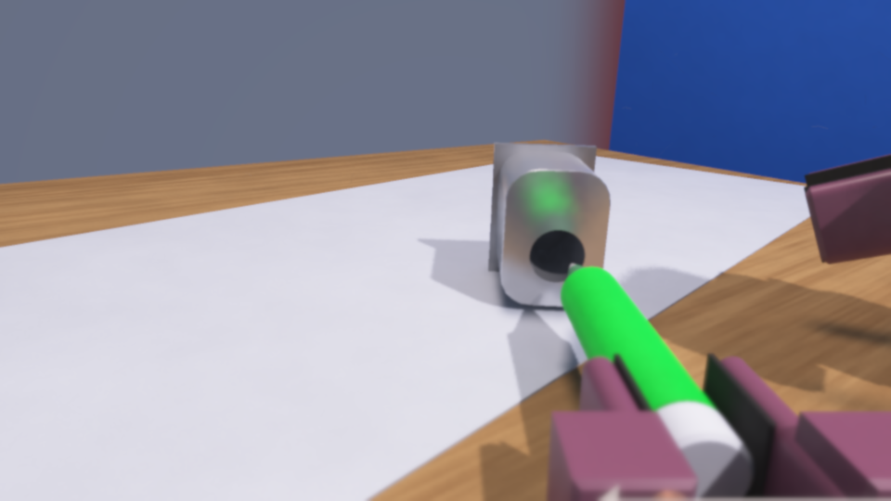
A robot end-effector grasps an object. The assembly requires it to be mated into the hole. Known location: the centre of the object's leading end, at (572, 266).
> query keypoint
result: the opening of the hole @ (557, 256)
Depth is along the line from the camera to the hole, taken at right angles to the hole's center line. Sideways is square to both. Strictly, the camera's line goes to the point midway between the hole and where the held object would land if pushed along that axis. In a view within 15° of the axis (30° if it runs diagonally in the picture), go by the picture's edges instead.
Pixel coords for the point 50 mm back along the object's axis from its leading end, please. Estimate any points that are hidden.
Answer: (609, 326)
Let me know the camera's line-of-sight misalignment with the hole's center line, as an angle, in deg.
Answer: 20 degrees
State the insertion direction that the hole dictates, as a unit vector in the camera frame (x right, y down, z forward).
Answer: [0.03, -0.30, 0.95]
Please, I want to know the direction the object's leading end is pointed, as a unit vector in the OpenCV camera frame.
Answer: [0.00, -0.30, 0.95]
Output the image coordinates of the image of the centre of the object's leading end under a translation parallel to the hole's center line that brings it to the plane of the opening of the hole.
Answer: (567, 256)
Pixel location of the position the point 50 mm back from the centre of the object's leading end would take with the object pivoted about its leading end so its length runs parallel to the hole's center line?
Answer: (602, 327)
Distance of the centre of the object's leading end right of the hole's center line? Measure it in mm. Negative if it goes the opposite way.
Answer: 3.3
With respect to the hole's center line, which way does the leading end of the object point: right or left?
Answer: Left
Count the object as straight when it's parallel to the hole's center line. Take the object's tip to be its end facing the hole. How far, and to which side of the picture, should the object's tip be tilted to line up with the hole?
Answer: 2° to the right
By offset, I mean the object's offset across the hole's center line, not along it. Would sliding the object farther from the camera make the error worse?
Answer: Yes
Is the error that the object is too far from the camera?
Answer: Yes
